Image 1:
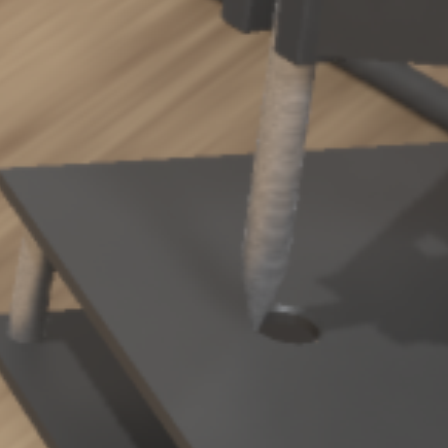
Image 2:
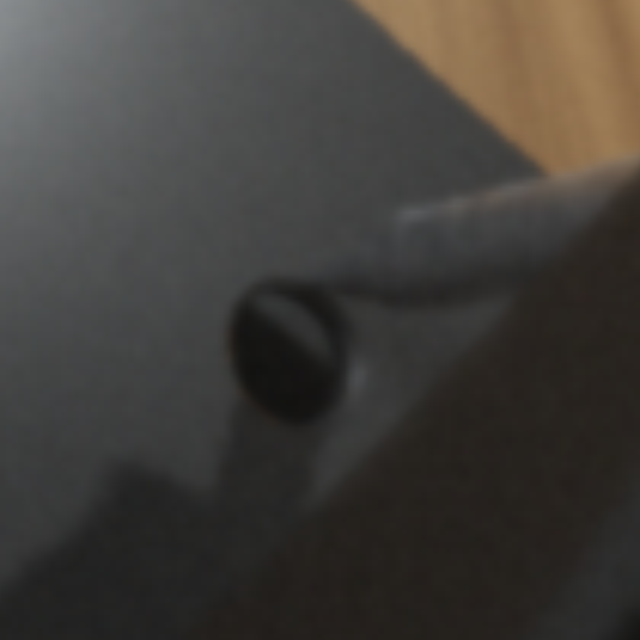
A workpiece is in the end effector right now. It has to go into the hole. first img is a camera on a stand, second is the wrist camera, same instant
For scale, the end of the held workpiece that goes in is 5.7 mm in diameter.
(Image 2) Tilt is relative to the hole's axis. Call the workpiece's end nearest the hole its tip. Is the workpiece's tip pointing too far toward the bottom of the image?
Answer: No
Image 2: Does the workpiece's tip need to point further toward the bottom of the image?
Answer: Yes
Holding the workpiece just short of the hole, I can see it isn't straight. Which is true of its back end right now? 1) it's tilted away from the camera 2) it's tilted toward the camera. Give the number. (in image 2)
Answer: 1
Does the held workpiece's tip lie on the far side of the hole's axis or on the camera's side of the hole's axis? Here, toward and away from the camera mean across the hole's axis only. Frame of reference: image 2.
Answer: Far side
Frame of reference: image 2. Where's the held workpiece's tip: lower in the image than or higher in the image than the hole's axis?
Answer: Higher
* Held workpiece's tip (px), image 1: (255, 329)
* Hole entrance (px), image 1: (287, 324)
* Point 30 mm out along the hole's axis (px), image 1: (332, 114)
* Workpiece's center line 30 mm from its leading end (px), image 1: (285, 108)
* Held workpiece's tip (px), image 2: (317, 281)
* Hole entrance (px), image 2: (296, 355)
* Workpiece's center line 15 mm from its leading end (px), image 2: (497, 246)
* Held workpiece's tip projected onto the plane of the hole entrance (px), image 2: (316, 282)
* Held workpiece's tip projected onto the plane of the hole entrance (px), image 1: (254, 330)
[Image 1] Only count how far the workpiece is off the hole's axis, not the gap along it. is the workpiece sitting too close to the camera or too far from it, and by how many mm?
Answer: too close to the camera, 3.1 mm
